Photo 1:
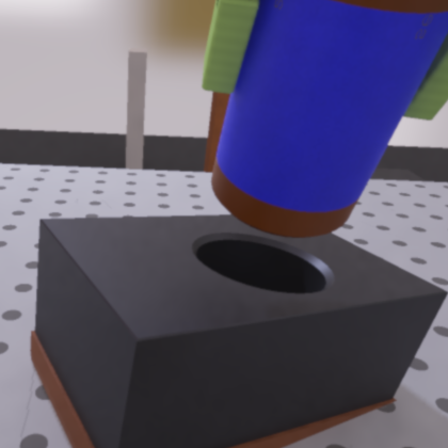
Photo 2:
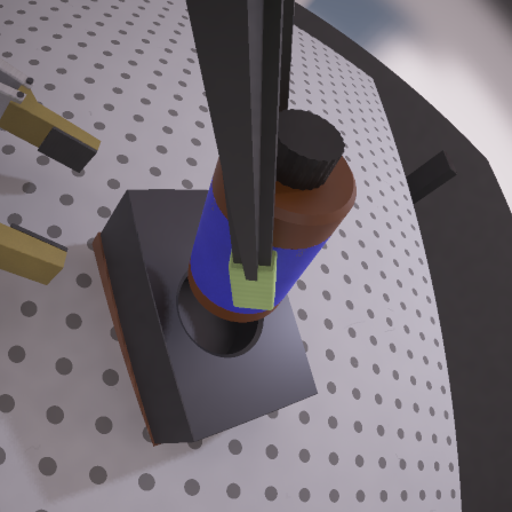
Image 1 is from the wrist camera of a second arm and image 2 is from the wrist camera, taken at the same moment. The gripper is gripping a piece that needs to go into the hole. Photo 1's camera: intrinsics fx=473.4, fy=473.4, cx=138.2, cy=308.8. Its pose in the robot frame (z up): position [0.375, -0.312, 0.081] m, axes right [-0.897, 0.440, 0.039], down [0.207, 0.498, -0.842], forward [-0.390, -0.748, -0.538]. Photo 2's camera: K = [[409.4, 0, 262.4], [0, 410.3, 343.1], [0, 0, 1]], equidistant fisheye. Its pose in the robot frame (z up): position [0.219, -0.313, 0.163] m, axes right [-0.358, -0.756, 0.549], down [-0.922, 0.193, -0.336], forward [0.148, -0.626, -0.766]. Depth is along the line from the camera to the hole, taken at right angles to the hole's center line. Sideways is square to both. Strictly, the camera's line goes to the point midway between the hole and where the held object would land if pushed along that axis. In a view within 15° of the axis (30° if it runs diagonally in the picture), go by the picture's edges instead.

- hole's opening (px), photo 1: (261, 259)
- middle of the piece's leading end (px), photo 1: (278, 196)
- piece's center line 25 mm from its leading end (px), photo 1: (307, 117)
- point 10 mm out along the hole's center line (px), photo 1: (269, 232)
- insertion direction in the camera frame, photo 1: [-0.14, 0.86, 0.49]
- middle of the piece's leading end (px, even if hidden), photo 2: (236, 278)
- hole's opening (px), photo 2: (222, 307)
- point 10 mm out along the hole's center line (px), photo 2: (233, 301)
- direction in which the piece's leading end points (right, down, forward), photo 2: [-0.29, 0.34, 0.90]
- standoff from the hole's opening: 23.9 mm
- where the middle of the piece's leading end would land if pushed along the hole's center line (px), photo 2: (209, 296)
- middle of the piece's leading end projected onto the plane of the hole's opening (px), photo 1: (257, 267)
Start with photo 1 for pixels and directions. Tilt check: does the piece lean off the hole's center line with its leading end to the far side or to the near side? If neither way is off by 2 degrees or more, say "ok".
far side
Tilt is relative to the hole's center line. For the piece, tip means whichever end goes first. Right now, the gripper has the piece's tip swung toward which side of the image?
Left
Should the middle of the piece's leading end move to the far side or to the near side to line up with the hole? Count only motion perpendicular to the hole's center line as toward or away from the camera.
far side
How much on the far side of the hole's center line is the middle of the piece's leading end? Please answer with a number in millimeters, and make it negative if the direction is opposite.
-8.5
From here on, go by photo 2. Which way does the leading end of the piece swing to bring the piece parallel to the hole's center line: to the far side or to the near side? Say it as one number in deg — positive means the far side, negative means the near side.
-12.1
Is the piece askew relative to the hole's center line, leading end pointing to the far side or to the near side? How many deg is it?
12.1 degrees to the far side
